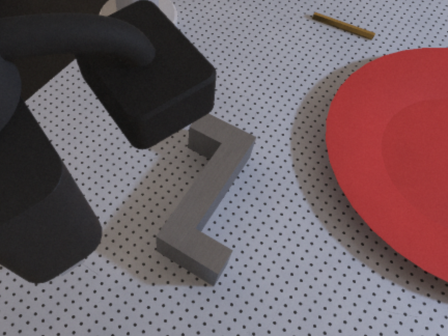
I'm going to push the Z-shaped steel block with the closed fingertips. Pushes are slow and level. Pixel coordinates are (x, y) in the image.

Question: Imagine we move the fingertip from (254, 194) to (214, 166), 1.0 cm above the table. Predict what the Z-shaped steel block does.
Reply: It slides, and turns counterclockwise by about 25° (seen from above).
